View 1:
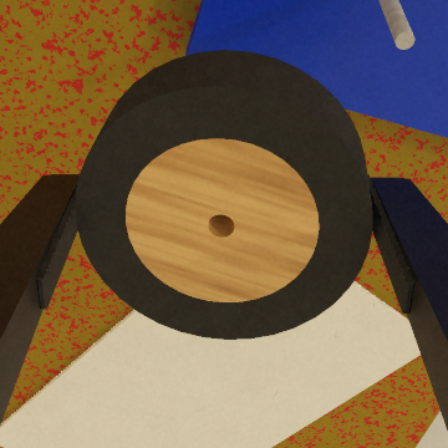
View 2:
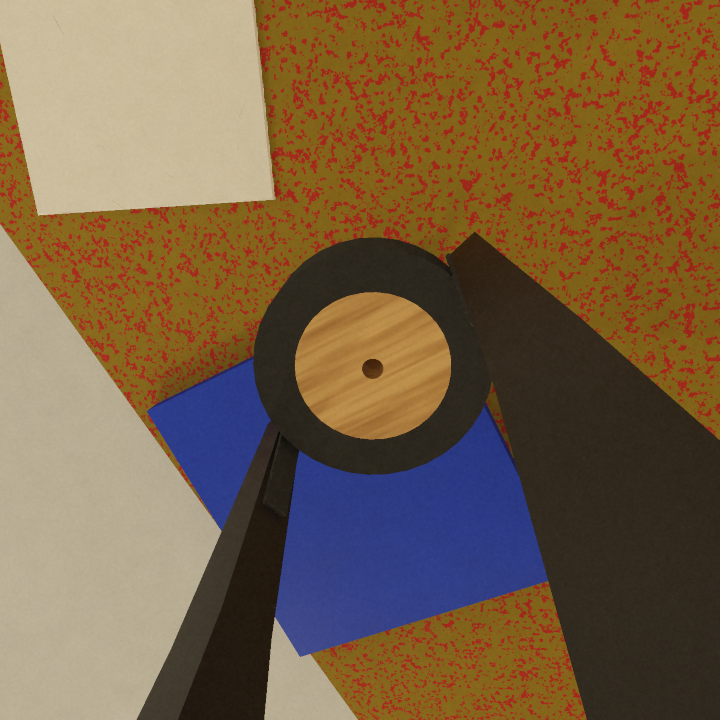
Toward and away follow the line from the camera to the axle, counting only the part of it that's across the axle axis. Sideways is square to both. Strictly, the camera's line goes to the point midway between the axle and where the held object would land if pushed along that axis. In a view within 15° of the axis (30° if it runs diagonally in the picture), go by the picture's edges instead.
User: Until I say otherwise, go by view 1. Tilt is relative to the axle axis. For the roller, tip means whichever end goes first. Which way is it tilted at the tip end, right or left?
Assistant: right
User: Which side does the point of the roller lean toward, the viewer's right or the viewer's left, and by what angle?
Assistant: The viewer's right, 3°
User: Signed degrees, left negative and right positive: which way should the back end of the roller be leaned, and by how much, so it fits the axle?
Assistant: +3°
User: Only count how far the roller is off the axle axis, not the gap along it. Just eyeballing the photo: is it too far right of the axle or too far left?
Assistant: It's too far left.
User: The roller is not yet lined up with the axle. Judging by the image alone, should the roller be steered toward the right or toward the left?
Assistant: Toward the right
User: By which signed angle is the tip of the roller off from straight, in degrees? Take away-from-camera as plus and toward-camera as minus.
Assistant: +8°
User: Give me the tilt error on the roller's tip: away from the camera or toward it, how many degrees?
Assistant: Away from the camera, 8°
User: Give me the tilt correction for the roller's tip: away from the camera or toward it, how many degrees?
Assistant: Toward the camera, 8°
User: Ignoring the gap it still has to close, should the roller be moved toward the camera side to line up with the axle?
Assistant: Yes
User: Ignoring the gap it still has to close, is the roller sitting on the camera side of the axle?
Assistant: No
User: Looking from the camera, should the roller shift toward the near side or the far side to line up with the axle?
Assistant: Near side
